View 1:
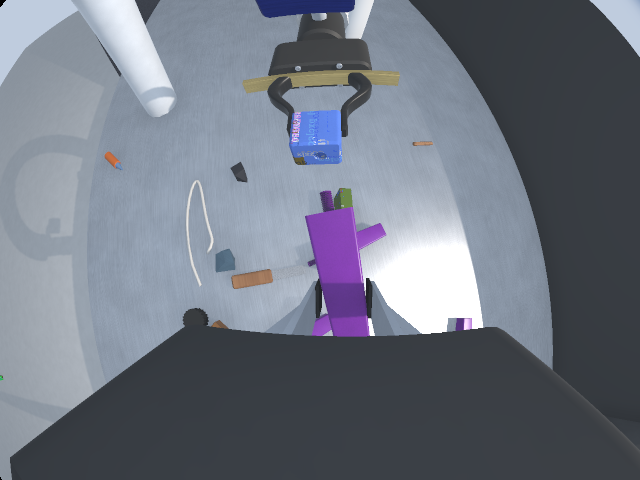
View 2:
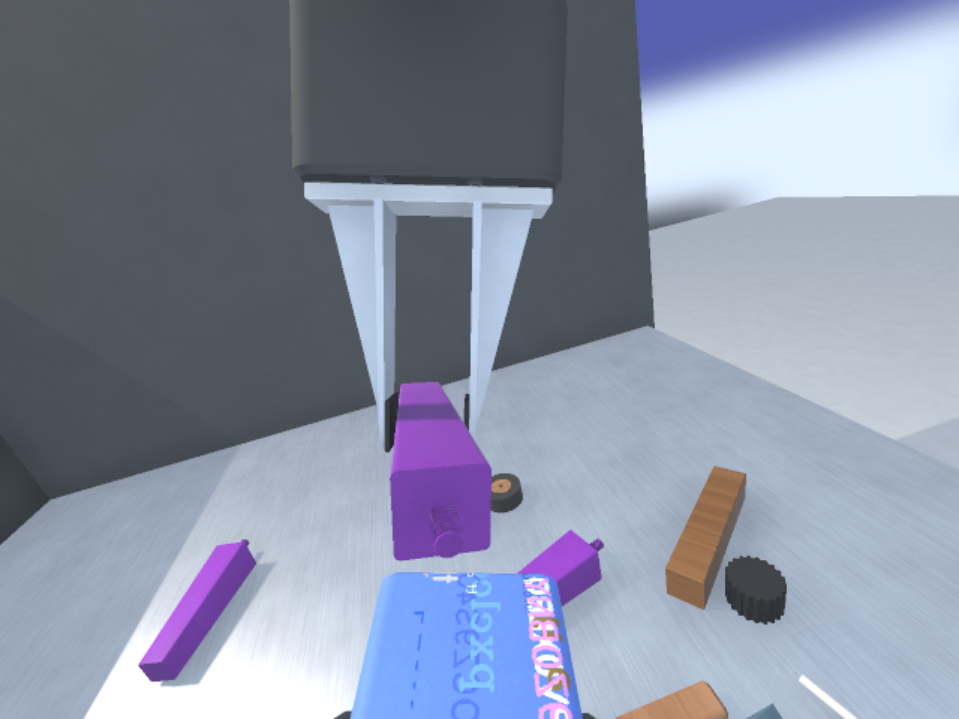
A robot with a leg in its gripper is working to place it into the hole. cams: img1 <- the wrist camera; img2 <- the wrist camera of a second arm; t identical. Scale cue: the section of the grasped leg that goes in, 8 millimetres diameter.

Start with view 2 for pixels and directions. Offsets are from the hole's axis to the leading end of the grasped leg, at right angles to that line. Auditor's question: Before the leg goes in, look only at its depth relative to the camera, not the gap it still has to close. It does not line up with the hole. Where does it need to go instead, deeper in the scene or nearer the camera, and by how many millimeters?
Nearer the camera, 7 mm
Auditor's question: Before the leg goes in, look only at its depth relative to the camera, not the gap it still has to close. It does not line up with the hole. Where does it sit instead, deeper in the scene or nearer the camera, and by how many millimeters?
Deeper in the scene, 7 mm
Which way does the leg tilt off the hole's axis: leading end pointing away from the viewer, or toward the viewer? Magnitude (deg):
12° toward
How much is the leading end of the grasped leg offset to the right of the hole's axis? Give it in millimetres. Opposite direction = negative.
-3
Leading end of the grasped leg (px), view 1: (325, 192)
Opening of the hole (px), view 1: (320, 156)
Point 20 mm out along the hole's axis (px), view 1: (319, 182)
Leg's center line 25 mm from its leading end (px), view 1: (332, 229)
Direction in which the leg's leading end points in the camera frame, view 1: [-0.18, -0.98, 0.05]
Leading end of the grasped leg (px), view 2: (448, 545)
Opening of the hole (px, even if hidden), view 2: (457, 617)
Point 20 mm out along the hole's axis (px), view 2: (460, 539)
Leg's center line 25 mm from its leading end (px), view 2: (439, 495)
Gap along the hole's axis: 24 mm
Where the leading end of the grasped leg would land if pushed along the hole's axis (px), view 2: (442, 637)
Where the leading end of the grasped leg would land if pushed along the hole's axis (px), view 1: (325, 161)
